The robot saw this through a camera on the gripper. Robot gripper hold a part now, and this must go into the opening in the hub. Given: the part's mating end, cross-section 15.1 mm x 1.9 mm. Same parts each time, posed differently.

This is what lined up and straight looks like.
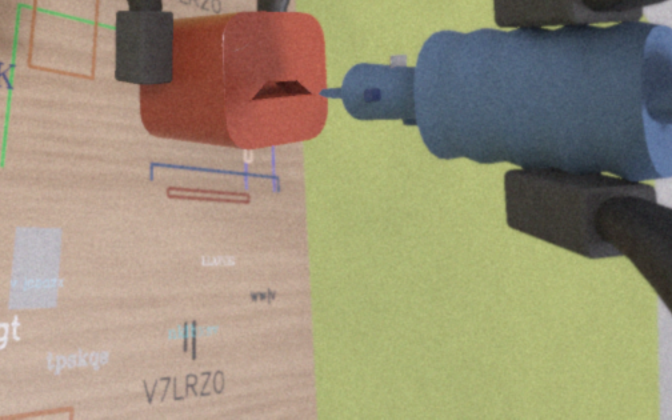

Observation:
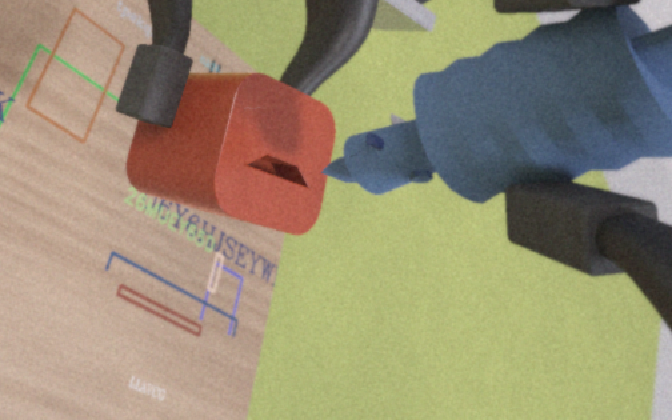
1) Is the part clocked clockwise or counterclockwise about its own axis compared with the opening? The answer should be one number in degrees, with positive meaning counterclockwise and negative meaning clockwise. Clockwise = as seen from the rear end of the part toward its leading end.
-1
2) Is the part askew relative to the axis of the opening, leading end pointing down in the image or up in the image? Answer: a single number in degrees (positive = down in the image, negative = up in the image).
+22
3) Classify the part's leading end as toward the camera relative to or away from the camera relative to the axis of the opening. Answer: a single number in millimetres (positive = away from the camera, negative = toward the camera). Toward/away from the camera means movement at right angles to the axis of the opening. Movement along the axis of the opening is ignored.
+2.6
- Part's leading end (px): (333, 175)

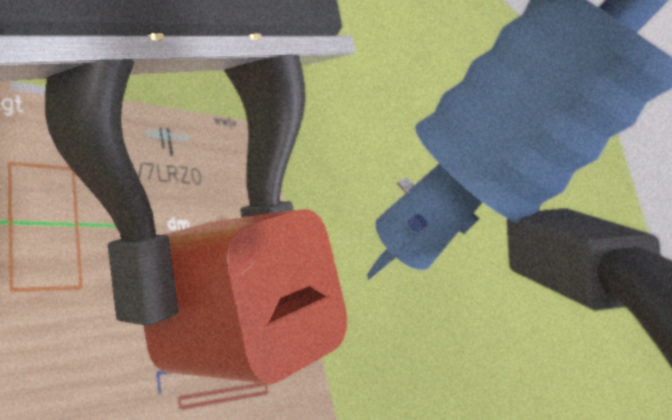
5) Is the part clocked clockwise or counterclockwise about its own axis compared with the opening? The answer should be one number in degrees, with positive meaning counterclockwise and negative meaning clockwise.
+6
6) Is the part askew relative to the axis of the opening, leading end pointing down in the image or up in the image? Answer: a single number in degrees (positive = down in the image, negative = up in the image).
+35
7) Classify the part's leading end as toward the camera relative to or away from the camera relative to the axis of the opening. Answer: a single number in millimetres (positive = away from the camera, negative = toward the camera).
-6.5
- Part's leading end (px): (373, 272)

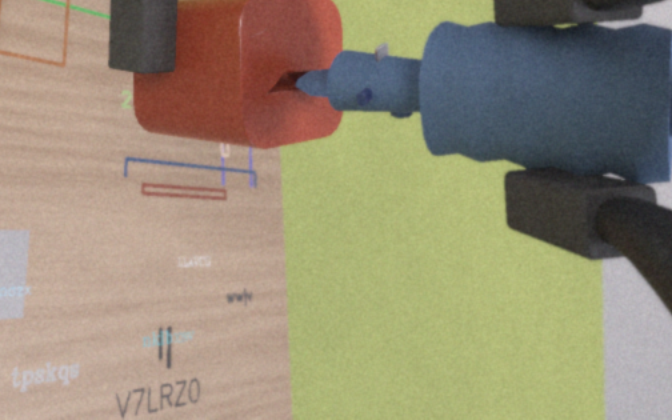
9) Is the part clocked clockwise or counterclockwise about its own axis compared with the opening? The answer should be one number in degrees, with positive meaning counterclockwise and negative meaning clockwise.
+15
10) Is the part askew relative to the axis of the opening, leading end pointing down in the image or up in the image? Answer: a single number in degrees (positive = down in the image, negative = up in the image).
-2
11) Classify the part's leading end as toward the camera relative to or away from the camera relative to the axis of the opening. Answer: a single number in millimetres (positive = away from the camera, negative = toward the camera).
+0.1
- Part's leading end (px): (304, 77)

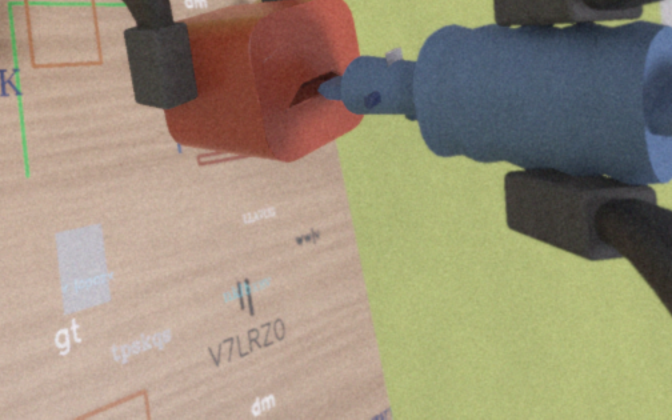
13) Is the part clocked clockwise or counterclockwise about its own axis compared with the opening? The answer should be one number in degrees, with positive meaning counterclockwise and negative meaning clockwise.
+2
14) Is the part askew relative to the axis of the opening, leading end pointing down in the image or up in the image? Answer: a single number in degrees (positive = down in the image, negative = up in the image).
-2
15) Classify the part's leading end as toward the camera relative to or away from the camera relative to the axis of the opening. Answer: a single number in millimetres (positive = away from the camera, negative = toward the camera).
+2.6
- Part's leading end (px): (328, 82)
